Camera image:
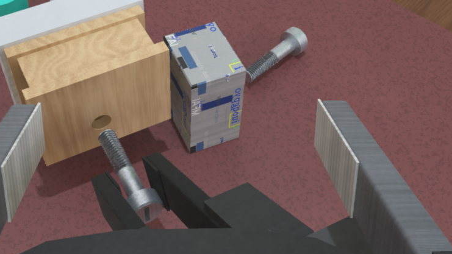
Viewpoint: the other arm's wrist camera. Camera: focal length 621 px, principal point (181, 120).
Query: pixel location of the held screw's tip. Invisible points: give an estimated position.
(106, 135)
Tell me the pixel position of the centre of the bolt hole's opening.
(101, 122)
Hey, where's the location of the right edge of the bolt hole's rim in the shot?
(110, 117)
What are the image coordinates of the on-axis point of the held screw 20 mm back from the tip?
(124, 169)
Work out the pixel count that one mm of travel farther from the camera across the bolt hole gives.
1.4
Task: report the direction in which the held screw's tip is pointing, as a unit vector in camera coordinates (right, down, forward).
[-0.44, -0.71, 0.56]
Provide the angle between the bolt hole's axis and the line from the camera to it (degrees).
53
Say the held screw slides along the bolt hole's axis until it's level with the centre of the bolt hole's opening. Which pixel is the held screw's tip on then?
(99, 121)
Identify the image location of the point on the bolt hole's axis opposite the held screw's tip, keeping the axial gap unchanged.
(108, 135)
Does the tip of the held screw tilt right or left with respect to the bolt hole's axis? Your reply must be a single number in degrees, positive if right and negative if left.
0
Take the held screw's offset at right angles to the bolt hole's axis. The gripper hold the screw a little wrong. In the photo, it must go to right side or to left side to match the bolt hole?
Right side
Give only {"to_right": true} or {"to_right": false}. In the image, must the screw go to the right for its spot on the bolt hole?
{"to_right": true}
